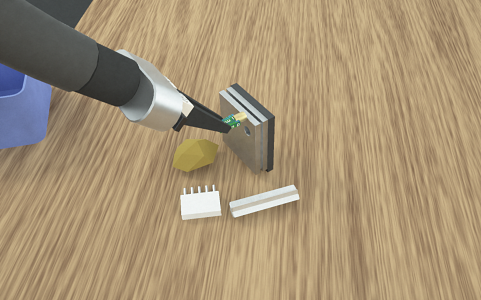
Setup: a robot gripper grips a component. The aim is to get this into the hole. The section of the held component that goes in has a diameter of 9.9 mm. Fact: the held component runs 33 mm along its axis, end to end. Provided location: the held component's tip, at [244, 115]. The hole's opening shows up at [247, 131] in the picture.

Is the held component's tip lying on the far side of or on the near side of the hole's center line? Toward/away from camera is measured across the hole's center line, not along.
near side

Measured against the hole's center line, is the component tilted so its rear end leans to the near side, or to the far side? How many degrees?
Unclear from this view: probably between 4° to the near side and 24° to the far side. I'd look again from closer, or from another side.

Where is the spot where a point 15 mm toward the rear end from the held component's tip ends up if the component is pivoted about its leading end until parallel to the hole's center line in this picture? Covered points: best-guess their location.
[232, 121]

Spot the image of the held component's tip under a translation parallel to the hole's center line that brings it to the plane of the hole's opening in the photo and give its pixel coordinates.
[244, 115]
